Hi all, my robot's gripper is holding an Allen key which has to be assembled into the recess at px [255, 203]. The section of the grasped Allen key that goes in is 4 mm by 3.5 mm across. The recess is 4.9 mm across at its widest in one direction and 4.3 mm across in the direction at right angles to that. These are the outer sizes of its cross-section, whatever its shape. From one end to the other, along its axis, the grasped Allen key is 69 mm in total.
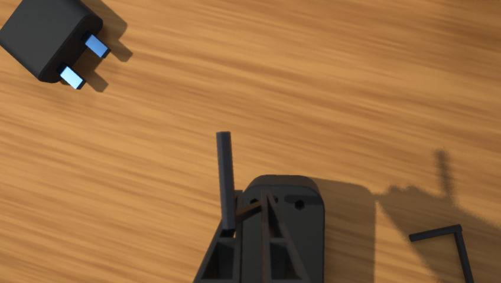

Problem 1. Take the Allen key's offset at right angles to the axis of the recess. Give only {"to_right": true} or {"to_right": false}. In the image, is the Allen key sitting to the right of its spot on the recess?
{"to_right": true}

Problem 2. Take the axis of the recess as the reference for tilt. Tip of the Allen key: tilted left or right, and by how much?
Right by 7°

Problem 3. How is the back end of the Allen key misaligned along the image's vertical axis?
Tilted up

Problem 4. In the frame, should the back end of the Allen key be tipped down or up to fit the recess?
down

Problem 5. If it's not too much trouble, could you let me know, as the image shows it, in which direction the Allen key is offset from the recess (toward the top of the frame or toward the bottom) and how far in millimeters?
Toward the top of the frame, 3.4 mm
